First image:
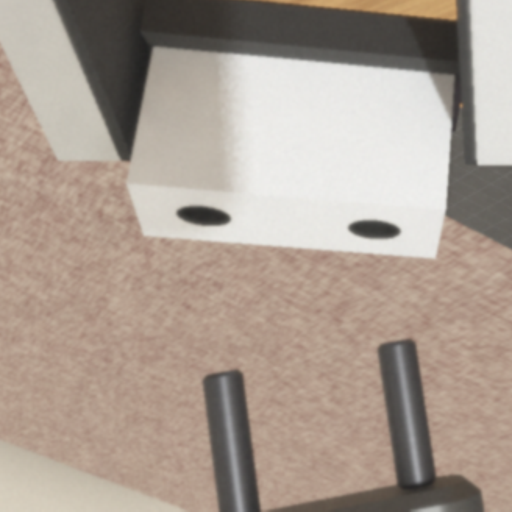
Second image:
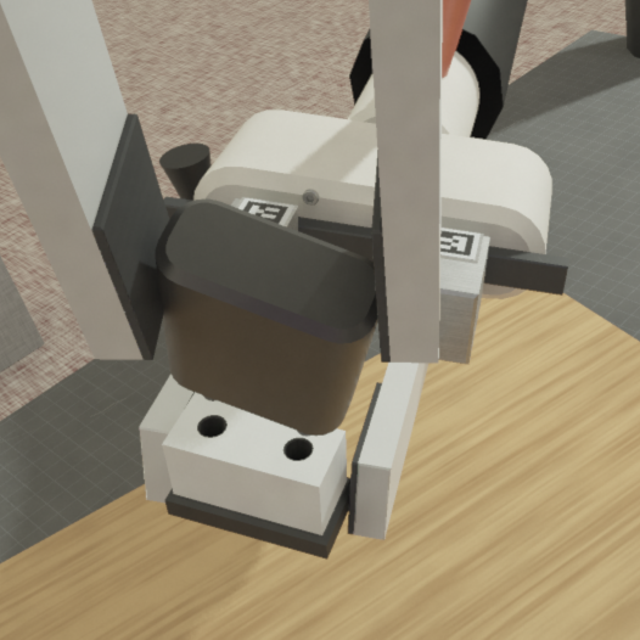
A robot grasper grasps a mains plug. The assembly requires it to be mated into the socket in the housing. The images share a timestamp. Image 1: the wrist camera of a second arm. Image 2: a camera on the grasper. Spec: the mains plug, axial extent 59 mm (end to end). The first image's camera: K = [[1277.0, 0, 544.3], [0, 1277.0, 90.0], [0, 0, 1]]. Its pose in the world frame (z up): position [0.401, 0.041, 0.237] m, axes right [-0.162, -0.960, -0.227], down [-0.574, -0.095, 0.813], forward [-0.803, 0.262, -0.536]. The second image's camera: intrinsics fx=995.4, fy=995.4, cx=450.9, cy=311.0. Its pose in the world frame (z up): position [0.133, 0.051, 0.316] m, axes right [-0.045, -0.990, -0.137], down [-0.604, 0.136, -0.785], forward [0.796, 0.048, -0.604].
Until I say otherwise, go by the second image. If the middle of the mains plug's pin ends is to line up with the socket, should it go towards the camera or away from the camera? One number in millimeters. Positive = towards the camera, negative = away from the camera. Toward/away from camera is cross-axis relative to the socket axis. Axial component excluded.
-4.8
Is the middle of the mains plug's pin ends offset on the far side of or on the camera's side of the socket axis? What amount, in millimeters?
Camera's side, 4.8 mm
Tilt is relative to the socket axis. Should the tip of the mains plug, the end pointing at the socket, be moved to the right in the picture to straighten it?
Yes
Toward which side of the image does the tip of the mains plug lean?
Left
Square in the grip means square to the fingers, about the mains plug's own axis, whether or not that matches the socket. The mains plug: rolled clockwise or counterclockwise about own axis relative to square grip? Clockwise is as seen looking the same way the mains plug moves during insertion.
Clockwise
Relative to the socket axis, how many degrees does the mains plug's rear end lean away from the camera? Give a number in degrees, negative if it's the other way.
-22
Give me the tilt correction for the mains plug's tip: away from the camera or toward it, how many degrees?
Toward the camera, 22°
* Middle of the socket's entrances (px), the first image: (289, 223)
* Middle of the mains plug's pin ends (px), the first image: (309, 356)
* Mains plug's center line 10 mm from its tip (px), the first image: (322, 448)
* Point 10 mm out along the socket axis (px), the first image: (278, 308)
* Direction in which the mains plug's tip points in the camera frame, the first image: [-0.17, -0.97, 0.16]
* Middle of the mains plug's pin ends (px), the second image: (259, 409)
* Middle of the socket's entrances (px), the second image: (254, 437)
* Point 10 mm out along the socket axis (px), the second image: (250, 405)
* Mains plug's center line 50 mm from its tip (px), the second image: (270, 294)
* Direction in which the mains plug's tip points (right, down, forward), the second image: [-0.20, 0.42, 0.88]
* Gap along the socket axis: 14.1 mm
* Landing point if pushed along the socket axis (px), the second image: (265, 454)
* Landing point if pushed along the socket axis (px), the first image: (323, 236)
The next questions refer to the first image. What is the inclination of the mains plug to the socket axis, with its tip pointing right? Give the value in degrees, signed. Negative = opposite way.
-15
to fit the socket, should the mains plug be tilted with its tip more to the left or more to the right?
right
